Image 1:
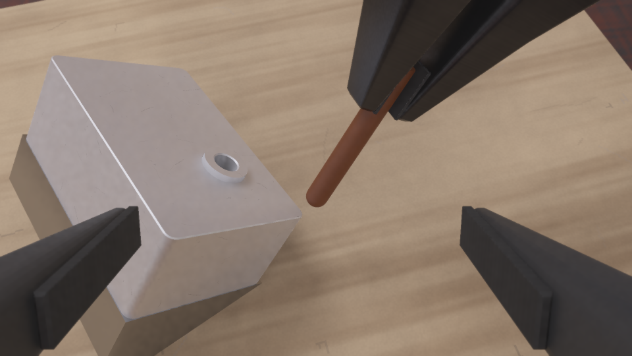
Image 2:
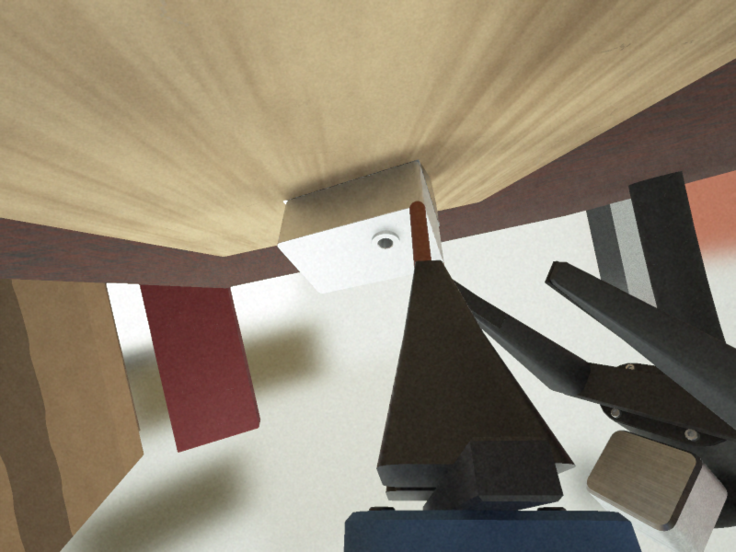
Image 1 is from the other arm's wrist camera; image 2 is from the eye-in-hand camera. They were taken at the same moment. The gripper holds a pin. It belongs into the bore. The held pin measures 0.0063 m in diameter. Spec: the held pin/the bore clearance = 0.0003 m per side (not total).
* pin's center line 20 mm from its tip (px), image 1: [347, 149]
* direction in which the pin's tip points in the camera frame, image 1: [-0.48, 0.74, 0.48]
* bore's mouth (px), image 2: [385, 243]

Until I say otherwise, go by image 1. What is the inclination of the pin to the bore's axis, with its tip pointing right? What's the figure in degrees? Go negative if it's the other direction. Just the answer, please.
1
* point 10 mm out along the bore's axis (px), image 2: [386, 261]
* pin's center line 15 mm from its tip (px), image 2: [419, 232]
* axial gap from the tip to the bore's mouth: 0.2 mm
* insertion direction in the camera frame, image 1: [-0.49, 0.74, 0.47]
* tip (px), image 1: [311, 204]
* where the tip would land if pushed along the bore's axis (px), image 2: [416, 203]
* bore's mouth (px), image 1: [226, 162]
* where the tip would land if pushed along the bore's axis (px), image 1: [311, 204]
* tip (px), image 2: [416, 203]
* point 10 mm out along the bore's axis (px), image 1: [242, 133]
